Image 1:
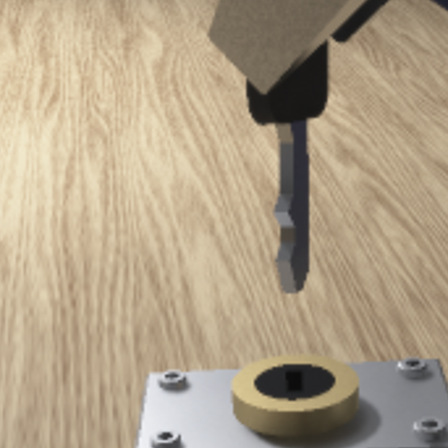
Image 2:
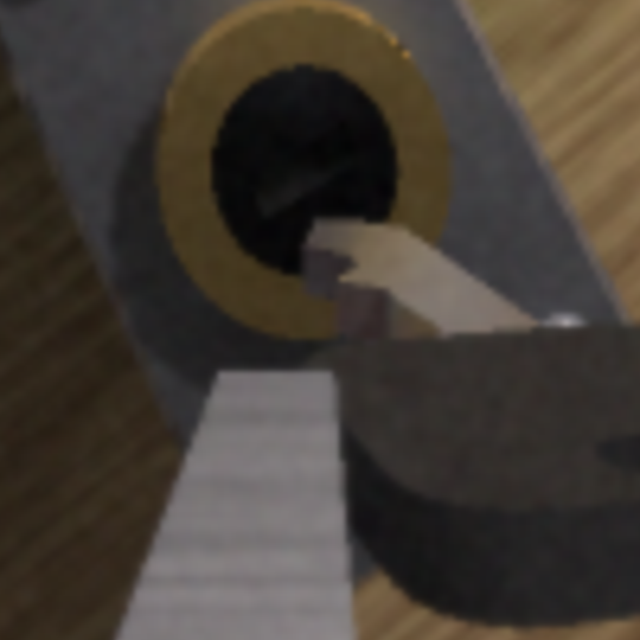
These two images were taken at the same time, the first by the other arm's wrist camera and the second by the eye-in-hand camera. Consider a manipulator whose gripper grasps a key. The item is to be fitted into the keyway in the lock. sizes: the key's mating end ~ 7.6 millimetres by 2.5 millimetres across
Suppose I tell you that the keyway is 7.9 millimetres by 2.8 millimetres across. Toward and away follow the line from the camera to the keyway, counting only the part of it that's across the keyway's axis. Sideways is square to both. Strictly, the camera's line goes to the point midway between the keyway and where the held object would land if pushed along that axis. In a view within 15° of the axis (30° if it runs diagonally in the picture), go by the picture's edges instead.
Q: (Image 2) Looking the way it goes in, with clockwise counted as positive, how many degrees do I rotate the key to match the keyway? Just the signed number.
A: -27.7
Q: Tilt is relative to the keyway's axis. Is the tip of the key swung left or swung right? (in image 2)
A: It's swung left.
